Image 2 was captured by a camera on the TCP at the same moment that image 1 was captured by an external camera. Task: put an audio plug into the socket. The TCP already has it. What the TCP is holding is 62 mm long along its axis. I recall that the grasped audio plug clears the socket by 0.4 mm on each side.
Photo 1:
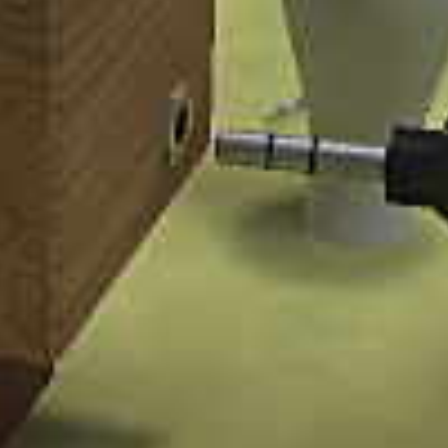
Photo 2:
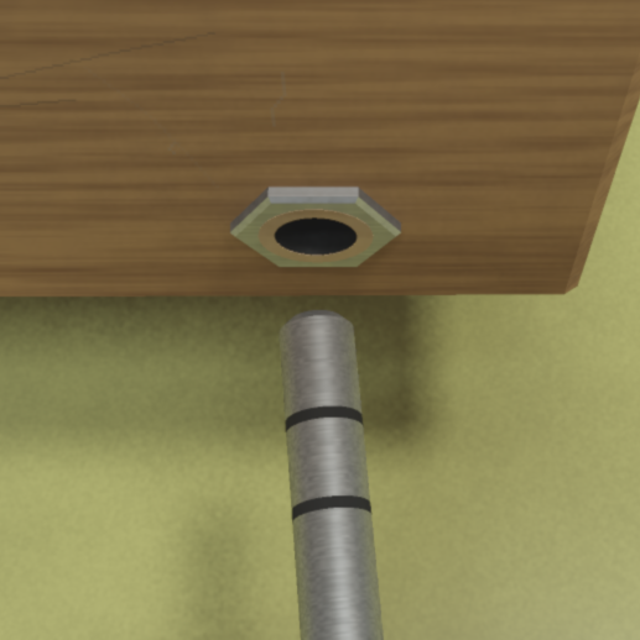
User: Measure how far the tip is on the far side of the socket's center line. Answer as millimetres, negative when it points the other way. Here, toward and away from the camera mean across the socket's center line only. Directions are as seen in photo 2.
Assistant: 2.8

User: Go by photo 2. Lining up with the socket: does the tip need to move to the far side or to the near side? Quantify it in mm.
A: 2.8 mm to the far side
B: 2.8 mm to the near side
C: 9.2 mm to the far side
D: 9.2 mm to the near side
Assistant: B

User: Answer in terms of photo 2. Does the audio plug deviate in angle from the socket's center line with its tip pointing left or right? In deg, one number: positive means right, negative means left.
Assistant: -5.1

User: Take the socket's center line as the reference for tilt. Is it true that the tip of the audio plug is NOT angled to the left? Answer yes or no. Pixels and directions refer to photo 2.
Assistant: no
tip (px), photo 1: (217, 145)
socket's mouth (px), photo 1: (180, 125)
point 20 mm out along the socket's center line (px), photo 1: (293, 142)
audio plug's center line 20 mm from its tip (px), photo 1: (332, 158)
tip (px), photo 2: (315, 320)
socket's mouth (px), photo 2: (315, 236)
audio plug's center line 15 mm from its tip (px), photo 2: (329, 489)
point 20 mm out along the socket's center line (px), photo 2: (312, 460)
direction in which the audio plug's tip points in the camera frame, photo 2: [-0.12, -0.90, 0.43]
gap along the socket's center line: 6.7 mm
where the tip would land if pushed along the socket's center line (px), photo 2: (316, 251)
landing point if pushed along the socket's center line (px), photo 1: (180, 139)
